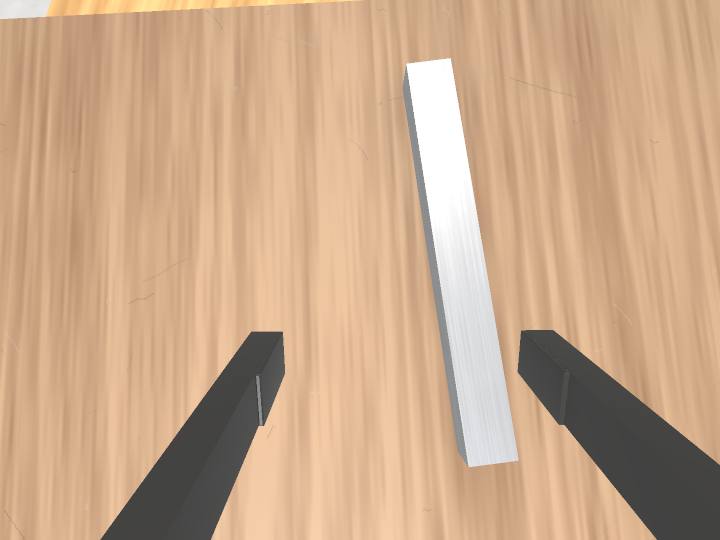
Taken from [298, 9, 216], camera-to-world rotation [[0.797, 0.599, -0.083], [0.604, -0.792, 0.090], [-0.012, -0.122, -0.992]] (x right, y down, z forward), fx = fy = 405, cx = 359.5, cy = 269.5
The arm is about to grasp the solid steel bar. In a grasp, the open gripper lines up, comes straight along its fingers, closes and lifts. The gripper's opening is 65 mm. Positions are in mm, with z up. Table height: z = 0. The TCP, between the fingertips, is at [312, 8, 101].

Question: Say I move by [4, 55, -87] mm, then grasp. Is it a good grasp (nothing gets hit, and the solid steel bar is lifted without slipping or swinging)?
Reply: Yes
